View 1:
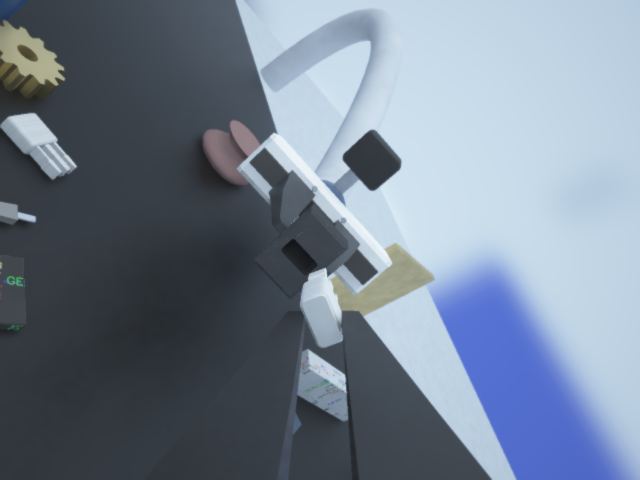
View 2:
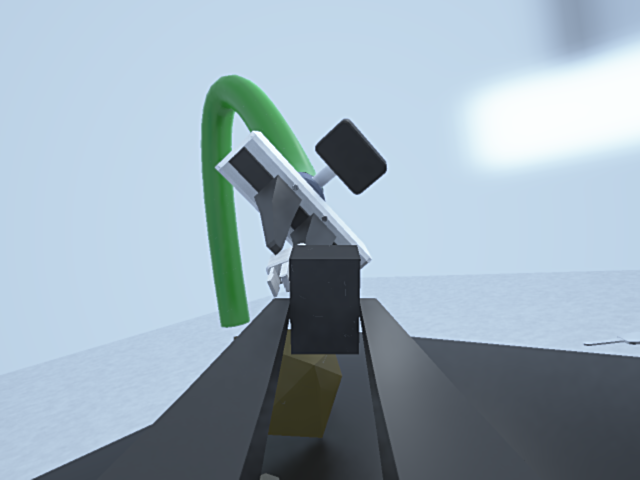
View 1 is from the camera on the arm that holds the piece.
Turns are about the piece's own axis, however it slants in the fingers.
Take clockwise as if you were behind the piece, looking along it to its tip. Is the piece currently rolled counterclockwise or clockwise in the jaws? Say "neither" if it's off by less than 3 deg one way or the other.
counterclockwise
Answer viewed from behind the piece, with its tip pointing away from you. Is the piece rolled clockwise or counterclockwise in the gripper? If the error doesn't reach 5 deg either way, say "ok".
counterclockwise
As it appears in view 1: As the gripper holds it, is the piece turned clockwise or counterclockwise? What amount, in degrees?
21.5 deg counterclockwise
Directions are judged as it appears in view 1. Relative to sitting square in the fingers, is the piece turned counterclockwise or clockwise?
counterclockwise
